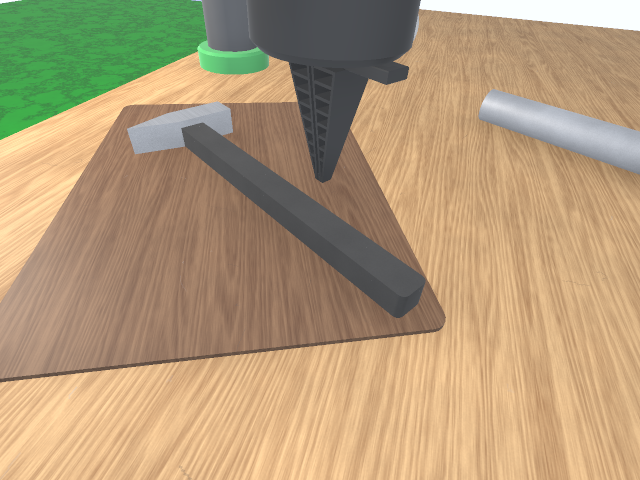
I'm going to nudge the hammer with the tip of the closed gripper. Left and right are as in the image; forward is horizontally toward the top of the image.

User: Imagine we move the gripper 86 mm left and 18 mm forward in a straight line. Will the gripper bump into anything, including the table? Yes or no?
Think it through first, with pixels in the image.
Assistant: Path of the gripper's tip: [323, 178] to [200, 160]
Height above the table: 14 mm to 14 mm
After 31 mm, a finger hits the hammer at [275, 173].
Answer: Yes
